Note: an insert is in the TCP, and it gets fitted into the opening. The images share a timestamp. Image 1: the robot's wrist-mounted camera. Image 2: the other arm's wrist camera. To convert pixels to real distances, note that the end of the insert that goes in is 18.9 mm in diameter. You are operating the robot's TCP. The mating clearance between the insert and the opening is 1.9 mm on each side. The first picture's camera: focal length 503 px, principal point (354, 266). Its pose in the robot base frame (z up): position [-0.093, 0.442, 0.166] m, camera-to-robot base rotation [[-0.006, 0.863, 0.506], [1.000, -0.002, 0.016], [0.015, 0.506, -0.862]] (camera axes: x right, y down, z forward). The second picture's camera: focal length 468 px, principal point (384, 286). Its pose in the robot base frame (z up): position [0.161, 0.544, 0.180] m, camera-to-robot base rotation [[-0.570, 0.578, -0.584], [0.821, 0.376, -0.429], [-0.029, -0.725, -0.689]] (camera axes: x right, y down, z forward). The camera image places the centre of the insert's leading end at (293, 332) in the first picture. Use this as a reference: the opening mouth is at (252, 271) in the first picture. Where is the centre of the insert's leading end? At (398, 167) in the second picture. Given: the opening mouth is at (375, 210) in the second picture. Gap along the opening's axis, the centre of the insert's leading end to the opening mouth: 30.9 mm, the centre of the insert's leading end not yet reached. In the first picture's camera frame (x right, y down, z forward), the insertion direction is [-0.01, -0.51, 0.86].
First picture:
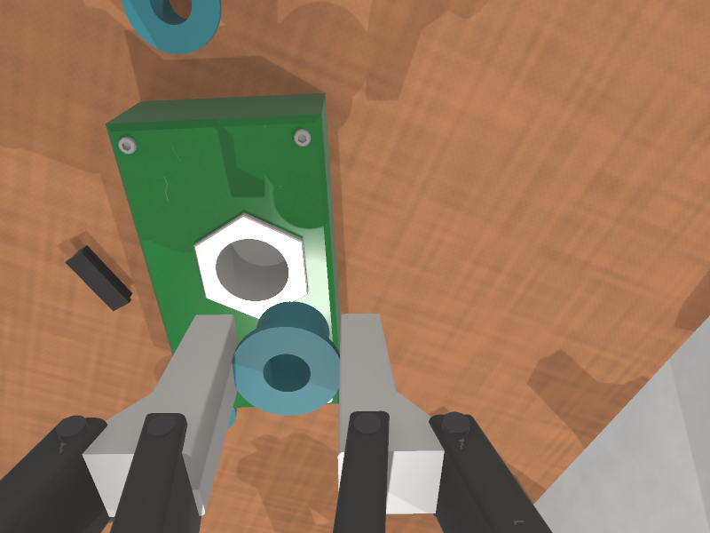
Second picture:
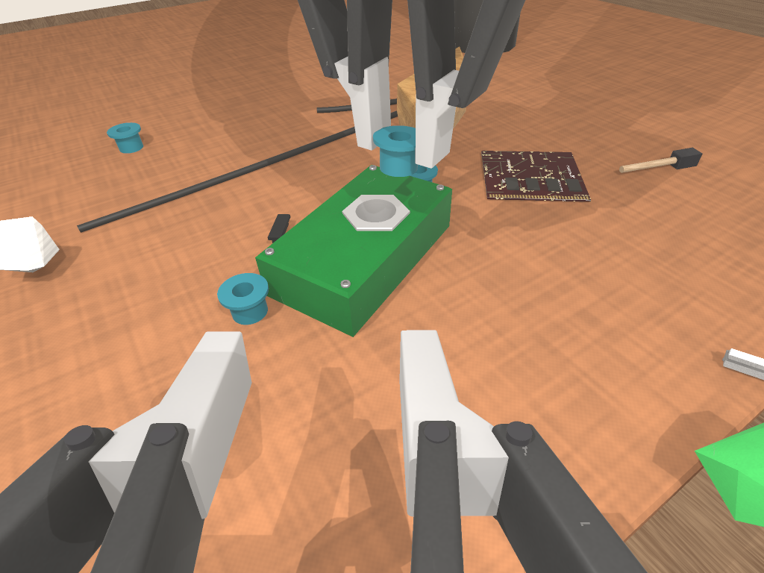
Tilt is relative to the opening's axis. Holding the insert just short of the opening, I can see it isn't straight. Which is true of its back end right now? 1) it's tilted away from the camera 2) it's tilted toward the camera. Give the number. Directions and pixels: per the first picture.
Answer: 2
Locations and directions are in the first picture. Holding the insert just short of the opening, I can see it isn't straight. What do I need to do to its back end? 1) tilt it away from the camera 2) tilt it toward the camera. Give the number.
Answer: 1
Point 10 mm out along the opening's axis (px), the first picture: (246, 288)
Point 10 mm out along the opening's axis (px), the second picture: (375, 195)
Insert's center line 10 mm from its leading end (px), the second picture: (399, 148)
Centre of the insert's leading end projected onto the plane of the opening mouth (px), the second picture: (399, 219)
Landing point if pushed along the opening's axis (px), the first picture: (302, 271)
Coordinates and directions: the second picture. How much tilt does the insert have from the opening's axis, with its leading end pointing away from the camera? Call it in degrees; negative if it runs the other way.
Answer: -3
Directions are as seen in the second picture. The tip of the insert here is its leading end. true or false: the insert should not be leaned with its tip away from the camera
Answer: false
